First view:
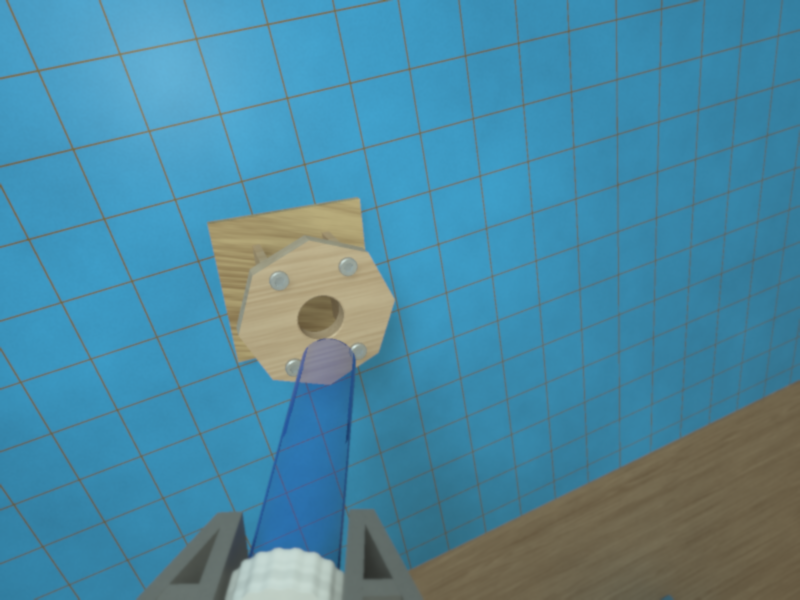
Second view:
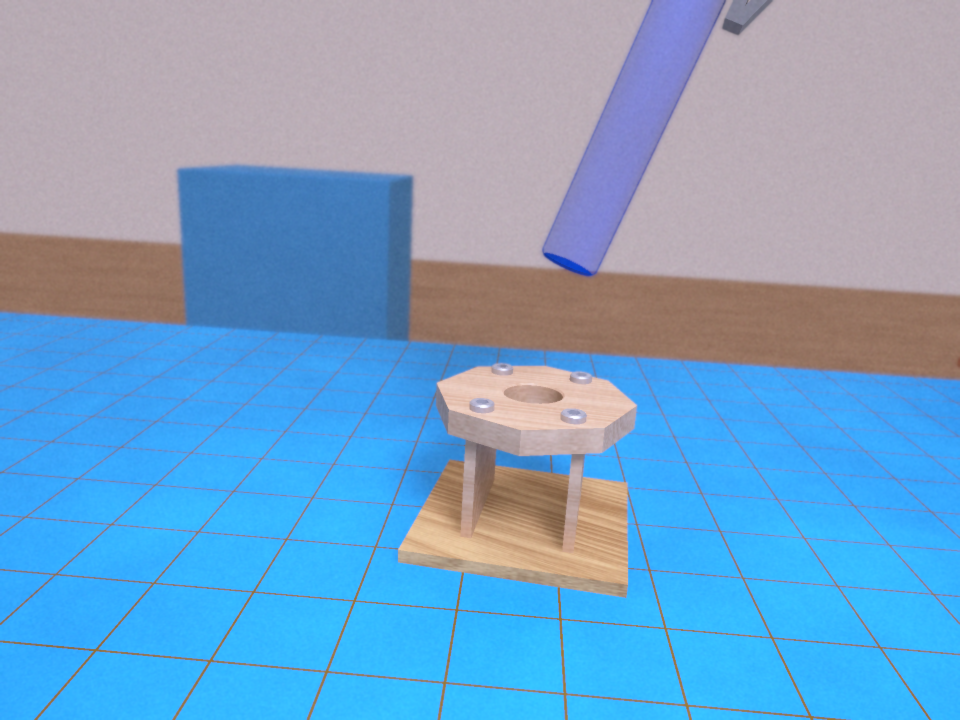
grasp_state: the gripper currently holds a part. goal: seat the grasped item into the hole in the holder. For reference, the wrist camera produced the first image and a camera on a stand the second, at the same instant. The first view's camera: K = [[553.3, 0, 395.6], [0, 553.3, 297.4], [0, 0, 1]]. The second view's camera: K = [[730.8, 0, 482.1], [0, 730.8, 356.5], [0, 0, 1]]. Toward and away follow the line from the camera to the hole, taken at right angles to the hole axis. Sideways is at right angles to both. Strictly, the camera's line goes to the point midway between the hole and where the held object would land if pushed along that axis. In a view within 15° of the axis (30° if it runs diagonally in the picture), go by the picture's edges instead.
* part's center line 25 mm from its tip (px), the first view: (320, 410)
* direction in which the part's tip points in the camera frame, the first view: [-0.03, -0.38, 0.92]
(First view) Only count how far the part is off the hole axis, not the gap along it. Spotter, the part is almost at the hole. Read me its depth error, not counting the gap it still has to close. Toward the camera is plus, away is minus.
+6 mm
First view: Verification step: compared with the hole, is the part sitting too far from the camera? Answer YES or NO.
NO
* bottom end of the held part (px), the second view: (567, 264)
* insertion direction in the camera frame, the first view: [-0.36, -0.36, 0.86]
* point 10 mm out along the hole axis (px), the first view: (328, 330)
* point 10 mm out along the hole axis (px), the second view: (536, 358)
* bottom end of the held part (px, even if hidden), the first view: (329, 360)
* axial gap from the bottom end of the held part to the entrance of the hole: 38 mm
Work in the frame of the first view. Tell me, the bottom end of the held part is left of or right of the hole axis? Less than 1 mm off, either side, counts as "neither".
left
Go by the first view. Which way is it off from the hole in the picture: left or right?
Left
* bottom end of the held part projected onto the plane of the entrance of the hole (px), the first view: (301, 311)
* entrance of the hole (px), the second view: (533, 392)
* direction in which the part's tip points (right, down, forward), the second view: [-0.38, 0.86, 0.34]
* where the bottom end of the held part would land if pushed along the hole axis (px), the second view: (555, 400)
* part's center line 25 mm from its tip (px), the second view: (609, 173)
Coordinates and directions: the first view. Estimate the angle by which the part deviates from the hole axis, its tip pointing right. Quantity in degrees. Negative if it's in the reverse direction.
18
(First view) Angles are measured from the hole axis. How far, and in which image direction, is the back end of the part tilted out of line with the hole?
18° to the left
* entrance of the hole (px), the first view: (321, 318)
